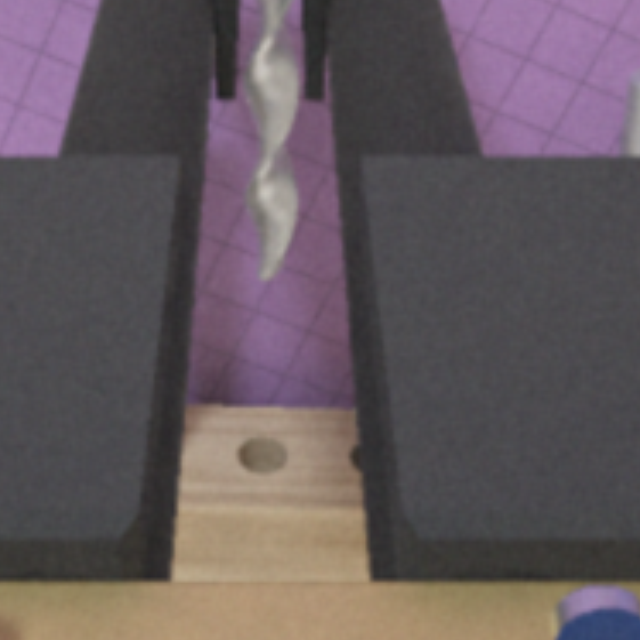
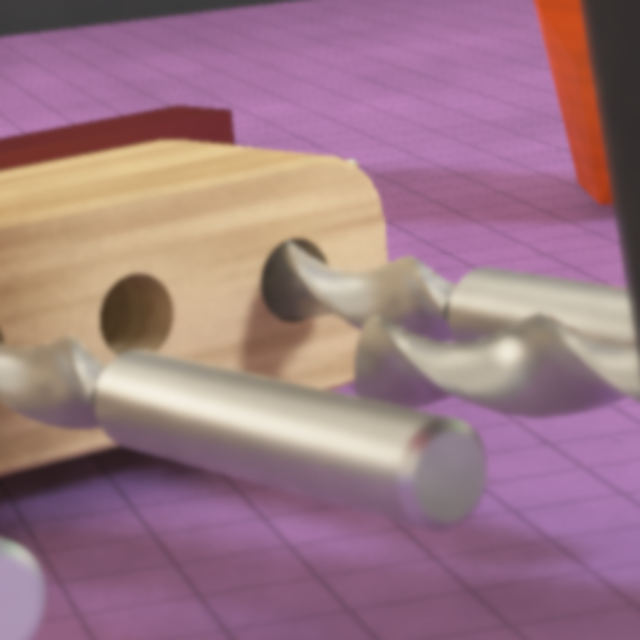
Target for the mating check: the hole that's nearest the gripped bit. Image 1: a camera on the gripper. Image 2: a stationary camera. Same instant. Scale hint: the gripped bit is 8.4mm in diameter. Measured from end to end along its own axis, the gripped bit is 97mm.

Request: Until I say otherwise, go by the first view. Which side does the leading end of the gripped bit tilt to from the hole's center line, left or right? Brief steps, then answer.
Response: Leading end at [270, 263]
30 mm back along its center line: [270, 104]
If it were straight, that would be at [277, 93]
The difference has a component of 6.6 px left
At about 6.66 px/mm, that's 6.6 / 6.66 = 1.0 mm
Its back end leans asin(1.0 / 30) = 2° that way, so its leading end points right
Final answer: Right
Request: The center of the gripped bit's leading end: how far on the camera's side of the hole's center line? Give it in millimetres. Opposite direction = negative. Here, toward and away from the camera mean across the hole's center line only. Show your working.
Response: The first view: leading end at [270, 263], hole at [262, 455]
The second view: leading end at [371, 364], hole at [136, 316]
Let g be the gap along the axis, d the offset away from the first view's camera, and s the offset to the right in the first view
s ≈ 0.0 mm
In the first view it looks 28.1 mm out along the axis: 0.74 g + 0.67 d = 28.1
In the second view it looks 0.0 mm across the axis (down is positive): 0.94 d + 0.33 s = 0.0
Solving: g = 38.0 mm, d = 0.0 mm
Final answer: 0.0
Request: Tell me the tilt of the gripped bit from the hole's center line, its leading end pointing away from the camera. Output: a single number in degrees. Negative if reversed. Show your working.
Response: Leading end at [270, 263]
30 mm back along its center line: [270, 104]
If it were straight, that would be at [277, 93]
The difference has a component of 10.4 px closer to the camera
At about 2.98 px/mm, that's 10.4 / 2.98 = 3.5 mm
Its back end leans asin(3.5 / 30) = 7° that way, so its leading end points farther from the camera
Final answer: 7
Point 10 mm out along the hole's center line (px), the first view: [264, 406]
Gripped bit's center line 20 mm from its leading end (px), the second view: [524, 365]
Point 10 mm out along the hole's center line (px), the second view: [193, 328]
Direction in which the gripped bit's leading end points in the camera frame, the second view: [-0.55, 0.05, 0.83]
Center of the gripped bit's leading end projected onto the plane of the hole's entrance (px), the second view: [136, 316]
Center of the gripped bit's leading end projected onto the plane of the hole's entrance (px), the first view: [262, 455]
